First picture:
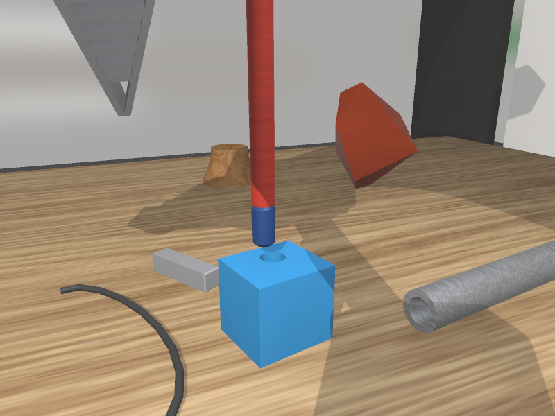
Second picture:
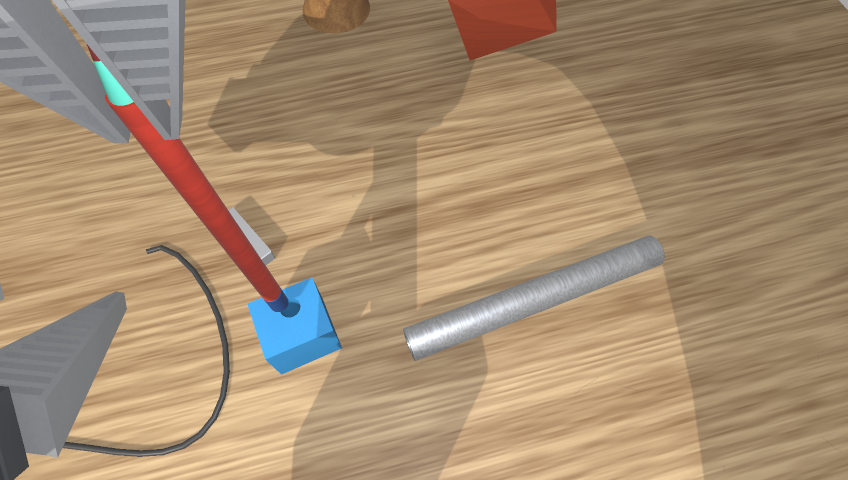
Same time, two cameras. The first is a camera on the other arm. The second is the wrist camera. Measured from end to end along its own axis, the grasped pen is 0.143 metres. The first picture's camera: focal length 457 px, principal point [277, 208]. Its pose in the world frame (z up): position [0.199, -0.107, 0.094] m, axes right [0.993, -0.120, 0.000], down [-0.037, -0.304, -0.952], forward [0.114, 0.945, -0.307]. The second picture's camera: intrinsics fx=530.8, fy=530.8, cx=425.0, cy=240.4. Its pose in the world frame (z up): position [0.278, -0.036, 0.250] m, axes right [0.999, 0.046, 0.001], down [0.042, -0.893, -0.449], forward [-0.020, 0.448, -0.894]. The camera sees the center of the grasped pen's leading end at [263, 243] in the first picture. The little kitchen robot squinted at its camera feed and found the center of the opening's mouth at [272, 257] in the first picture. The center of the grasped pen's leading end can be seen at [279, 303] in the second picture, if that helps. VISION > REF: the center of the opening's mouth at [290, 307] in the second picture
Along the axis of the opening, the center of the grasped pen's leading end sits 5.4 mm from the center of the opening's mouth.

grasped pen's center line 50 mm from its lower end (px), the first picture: [261, 95]
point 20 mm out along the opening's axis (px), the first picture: [272, 202]
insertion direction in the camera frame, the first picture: [0.00, 0.95, 0.31]
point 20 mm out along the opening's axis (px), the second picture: [278, 291]
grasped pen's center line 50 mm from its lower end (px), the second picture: [243, 254]
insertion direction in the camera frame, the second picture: [0.00, 0.45, 0.89]
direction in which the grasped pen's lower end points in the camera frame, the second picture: [0.01, 0.45, 0.89]
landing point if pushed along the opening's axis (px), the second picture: [282, 308]
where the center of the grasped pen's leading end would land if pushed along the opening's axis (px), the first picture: [264, 257]
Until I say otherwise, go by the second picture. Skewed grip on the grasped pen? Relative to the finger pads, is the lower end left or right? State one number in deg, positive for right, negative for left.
0
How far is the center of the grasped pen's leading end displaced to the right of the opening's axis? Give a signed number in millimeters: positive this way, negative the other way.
-3.1
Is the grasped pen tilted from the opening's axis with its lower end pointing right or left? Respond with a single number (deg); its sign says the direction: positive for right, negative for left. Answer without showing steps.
0
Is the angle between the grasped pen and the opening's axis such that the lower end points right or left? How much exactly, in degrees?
0°
